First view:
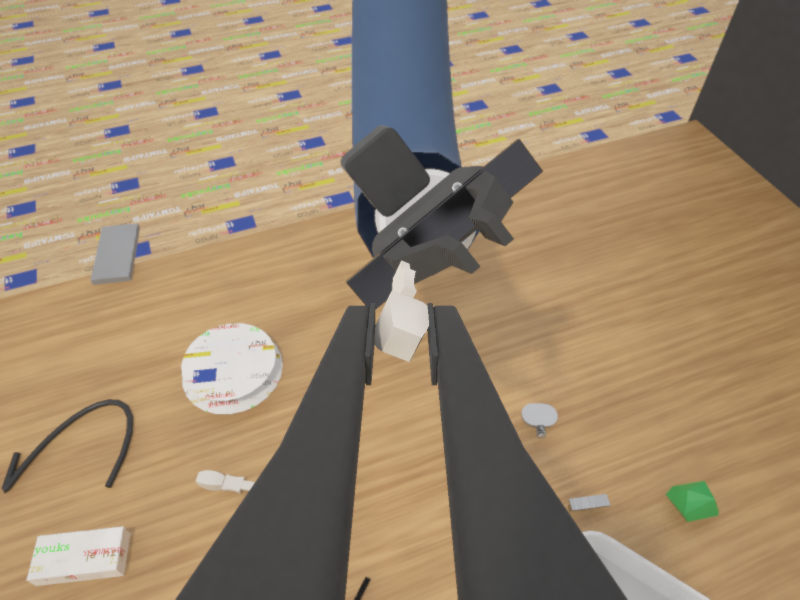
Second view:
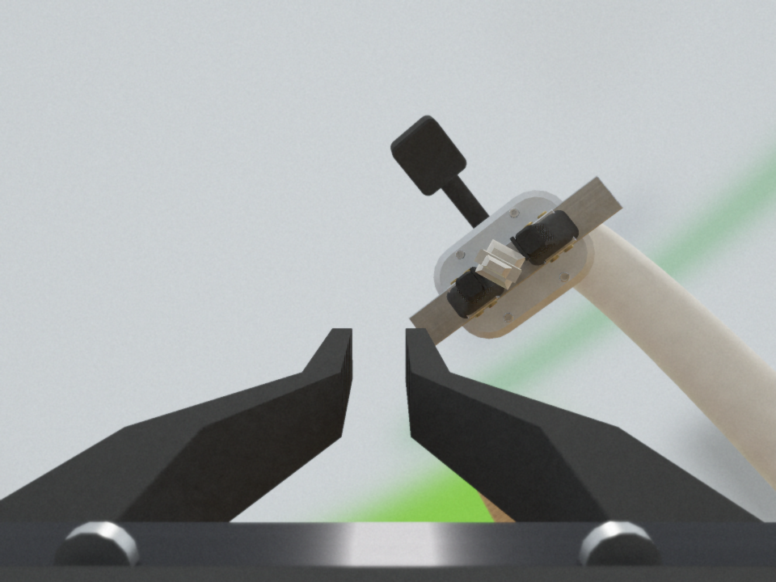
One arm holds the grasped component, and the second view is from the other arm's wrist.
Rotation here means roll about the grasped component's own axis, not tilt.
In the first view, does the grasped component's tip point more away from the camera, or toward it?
away
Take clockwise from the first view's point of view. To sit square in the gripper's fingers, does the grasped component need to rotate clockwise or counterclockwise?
counterclockwise
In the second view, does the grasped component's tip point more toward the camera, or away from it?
toward
